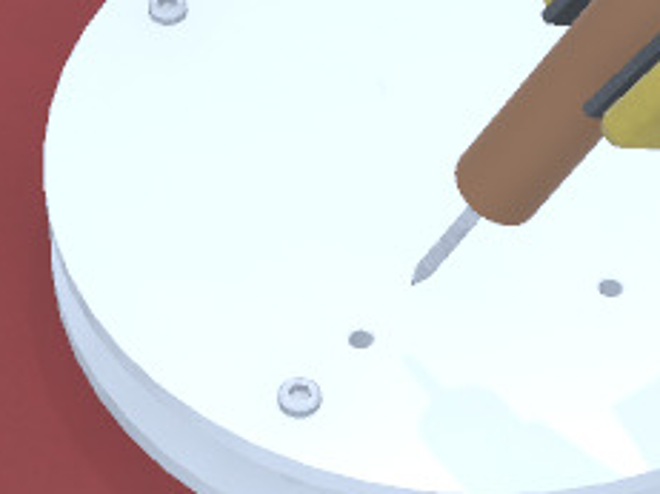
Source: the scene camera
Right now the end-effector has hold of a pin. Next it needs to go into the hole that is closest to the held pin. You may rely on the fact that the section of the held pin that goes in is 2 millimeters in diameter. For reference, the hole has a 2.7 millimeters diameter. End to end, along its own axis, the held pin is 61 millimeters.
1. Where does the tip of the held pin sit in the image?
(411, 284)
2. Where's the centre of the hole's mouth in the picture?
(360, 337)
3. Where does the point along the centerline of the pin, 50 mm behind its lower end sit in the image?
(637, 23)
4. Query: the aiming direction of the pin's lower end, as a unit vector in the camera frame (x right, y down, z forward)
[-0.41, 0.53, 0.74]
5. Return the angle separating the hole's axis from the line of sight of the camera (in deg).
39 degrees
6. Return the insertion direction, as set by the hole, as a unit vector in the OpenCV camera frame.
[0.02, 0.64, 0.76]
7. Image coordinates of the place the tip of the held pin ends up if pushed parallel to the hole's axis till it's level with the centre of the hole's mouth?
(409, 328)
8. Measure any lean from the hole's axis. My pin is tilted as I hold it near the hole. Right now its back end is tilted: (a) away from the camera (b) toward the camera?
b
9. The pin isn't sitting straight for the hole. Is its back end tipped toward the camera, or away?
Toward
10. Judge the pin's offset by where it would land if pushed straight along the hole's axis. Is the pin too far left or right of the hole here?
right
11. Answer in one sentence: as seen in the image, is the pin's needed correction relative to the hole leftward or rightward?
Its needed correction is leftward.
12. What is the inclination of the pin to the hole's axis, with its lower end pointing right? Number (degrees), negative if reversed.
-26
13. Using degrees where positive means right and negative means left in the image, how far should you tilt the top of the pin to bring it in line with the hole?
-26°
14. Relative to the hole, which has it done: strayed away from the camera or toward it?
away
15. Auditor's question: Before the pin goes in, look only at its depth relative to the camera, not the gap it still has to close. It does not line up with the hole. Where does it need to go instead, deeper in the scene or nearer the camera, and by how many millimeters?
Nearer the camera, 1.6 mm
